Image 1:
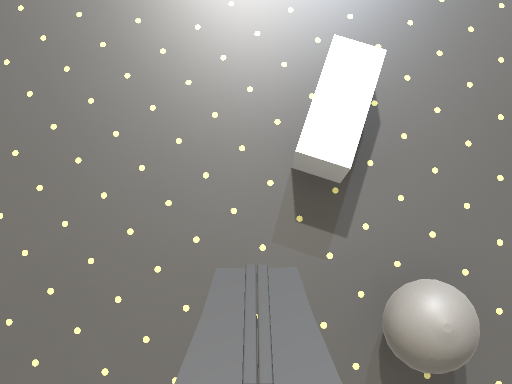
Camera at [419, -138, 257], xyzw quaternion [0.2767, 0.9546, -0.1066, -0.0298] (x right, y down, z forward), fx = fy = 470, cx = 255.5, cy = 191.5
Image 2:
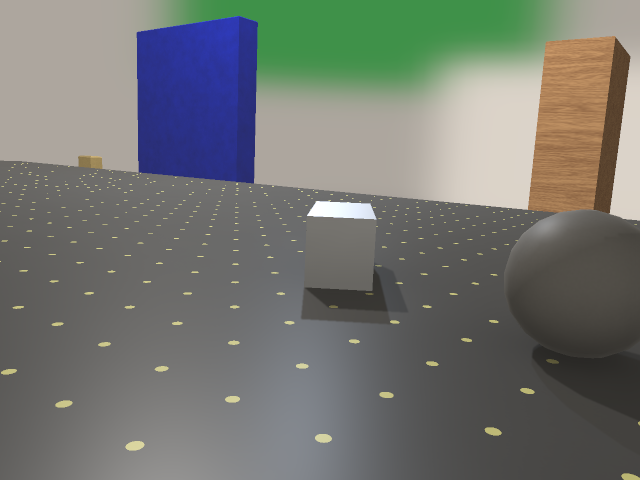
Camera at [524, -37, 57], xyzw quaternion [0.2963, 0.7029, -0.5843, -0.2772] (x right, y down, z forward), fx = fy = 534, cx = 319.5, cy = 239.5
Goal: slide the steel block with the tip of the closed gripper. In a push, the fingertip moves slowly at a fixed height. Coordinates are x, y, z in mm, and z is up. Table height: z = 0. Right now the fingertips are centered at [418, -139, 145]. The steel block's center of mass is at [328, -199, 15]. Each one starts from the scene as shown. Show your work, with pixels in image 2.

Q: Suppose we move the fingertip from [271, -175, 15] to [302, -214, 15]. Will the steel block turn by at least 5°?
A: Center of mass: [341, 240]
Path: [444, 237] to [349, 232]
Looking along the push, its line passes 30 mm right of the center of mass.
Pushing on the right turns it counterclockwise.
Answer: Yes.

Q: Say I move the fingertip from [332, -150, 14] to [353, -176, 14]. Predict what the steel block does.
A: Center of mass: [341, 240]
Path: [425, 260] to [345, 255]
Looking along the push, its line passes 34 mm left of the center of mass.
Pushing on the left turns it clockwise.
Answer: It slides, and turns clockwise by about 25° (seen from above).

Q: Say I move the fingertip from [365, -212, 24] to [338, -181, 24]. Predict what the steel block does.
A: Center of mass: [341, 240]
Path: [266, 224] to [358, 228]
Looking along the push, its line passes 20 mm right of the center of mass.
Pushing on the right turns it counterclockwise.
Answer: It slides, and turns counterclockwise by about 45° (seen from above).
